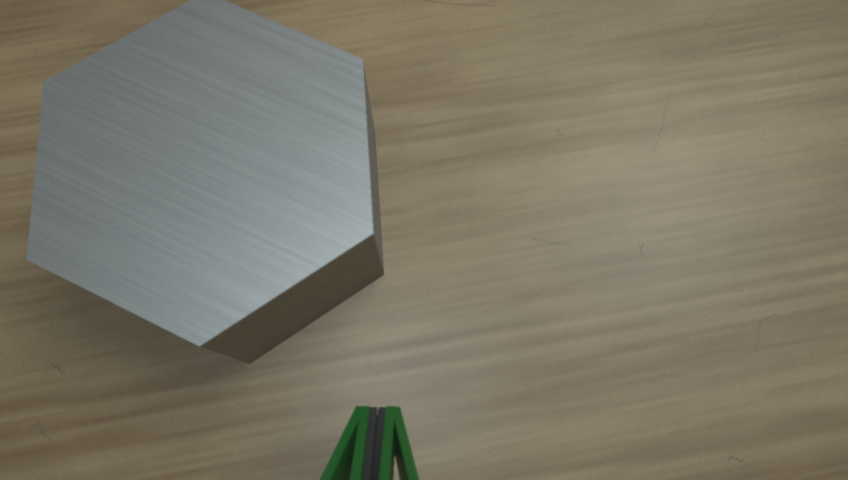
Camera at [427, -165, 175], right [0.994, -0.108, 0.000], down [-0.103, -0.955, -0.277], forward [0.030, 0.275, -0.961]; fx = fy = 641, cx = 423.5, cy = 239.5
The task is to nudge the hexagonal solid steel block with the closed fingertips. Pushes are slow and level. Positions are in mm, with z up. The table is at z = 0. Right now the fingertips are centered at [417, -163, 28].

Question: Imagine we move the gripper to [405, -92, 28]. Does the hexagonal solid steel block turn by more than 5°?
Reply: Yes

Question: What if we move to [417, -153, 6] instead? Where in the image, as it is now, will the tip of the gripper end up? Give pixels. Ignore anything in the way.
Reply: [380, 381]

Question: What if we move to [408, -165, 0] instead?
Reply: [351, 432]

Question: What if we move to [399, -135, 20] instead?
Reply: [299, 311]

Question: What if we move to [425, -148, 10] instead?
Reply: [409, 355]

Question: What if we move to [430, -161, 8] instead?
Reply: [433, 407]
